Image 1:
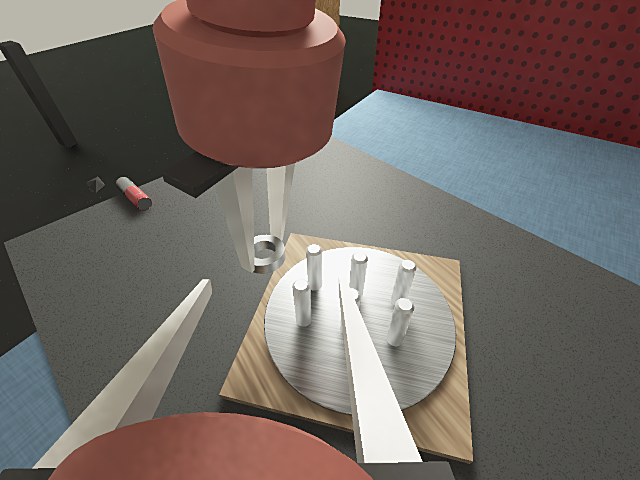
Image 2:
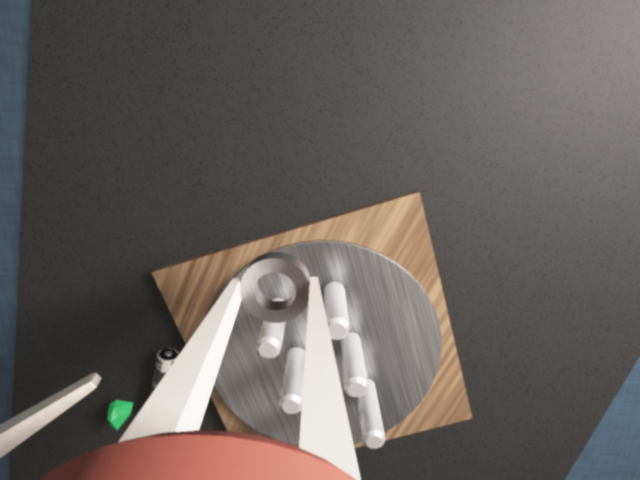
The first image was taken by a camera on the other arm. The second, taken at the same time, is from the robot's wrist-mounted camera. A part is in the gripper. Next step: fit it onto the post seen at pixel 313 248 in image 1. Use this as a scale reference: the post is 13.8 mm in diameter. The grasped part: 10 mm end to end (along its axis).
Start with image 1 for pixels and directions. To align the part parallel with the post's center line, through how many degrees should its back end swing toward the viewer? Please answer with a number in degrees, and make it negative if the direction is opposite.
0
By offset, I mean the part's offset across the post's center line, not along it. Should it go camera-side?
No.
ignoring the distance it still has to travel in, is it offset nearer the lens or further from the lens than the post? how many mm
nearer the lens, 6 mm
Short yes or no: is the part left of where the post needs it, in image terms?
Yes
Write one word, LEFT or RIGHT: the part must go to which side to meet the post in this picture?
RIGHT
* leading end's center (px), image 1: (264, 257)
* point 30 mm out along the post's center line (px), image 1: (312, 221)
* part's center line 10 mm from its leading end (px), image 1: (263, 249)
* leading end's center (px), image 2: (277, 283)
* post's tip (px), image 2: (336, 330)
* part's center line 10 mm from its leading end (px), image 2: (275, 291)
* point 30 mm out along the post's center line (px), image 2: (339, 365)
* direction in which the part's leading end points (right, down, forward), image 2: [-0.01, -0.30, 0.96]
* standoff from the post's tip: 1 mm
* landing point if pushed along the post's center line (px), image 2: (277, 282)
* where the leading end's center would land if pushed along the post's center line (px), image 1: (264, 259)
